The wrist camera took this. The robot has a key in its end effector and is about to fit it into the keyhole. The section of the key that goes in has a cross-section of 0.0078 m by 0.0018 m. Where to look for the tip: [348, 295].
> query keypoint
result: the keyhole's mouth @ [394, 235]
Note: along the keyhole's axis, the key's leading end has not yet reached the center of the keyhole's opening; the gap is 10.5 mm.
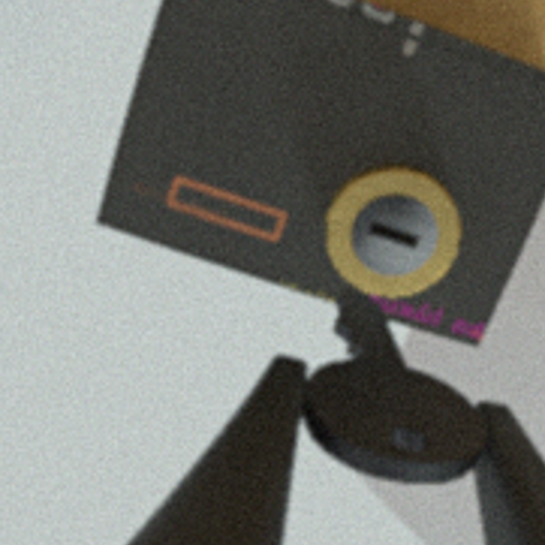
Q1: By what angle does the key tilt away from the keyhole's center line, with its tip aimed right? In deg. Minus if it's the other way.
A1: -7
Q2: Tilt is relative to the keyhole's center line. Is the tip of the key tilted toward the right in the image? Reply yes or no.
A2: no
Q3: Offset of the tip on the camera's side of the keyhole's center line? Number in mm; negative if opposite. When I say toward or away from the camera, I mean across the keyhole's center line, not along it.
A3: -4.1
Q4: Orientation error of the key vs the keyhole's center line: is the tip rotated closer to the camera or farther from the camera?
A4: Closer
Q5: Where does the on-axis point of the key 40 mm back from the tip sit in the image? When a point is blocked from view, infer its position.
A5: [411, 464]
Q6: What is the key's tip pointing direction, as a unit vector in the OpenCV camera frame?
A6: [-0.17, -0.29, 0.94]
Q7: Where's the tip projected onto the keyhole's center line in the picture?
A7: [400, 259]
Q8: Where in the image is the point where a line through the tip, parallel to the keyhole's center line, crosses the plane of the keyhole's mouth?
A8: [346, 268]
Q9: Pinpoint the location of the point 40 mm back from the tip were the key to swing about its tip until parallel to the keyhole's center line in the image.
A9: [362, 456]
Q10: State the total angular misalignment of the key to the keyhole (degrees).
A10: 7°
